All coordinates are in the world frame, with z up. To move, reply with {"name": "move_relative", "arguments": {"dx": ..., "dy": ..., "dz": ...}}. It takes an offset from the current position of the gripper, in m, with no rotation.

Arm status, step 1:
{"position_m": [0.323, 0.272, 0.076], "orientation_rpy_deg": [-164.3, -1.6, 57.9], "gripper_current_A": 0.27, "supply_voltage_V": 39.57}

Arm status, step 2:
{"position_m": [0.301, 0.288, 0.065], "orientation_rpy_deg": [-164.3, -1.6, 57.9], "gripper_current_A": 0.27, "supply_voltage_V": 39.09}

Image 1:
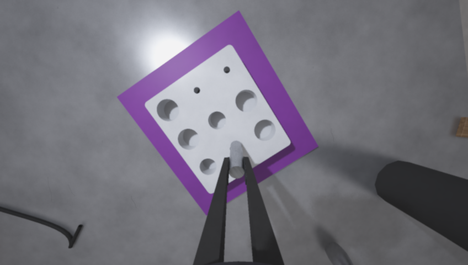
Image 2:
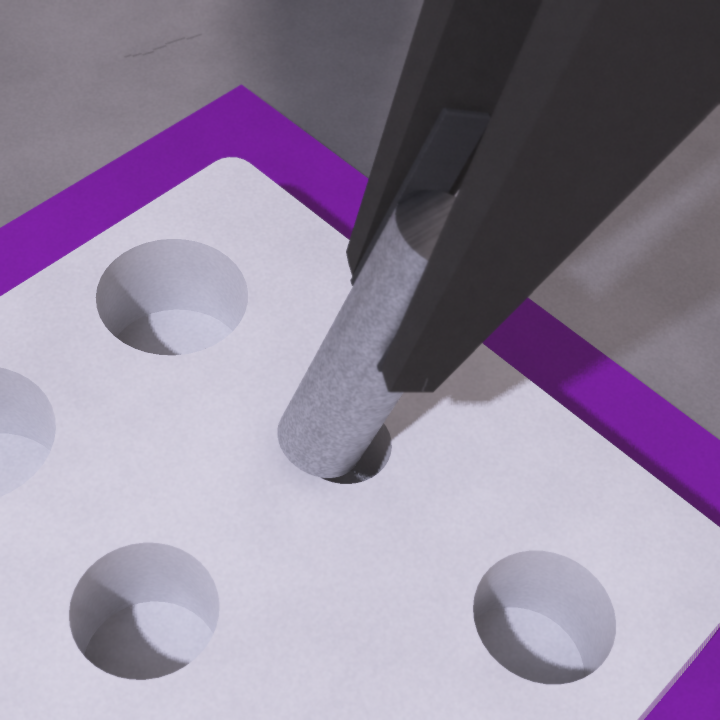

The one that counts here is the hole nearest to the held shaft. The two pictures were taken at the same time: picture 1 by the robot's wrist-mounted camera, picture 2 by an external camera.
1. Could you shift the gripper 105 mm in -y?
{"name": "move_relative", "arguments": {"dx": 0.000, "dy": -0.105, "dz": 0.000}}
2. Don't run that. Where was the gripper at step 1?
[0.323, 0.272, 0.076]
